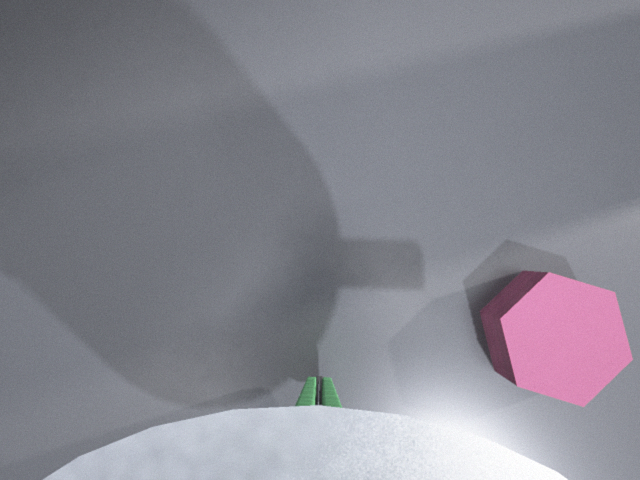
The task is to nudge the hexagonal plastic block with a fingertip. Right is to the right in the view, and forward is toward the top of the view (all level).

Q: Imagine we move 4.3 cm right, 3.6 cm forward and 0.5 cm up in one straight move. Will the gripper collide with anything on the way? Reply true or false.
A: false

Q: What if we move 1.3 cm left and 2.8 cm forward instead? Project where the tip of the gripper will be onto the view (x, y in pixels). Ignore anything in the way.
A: (276, 293)
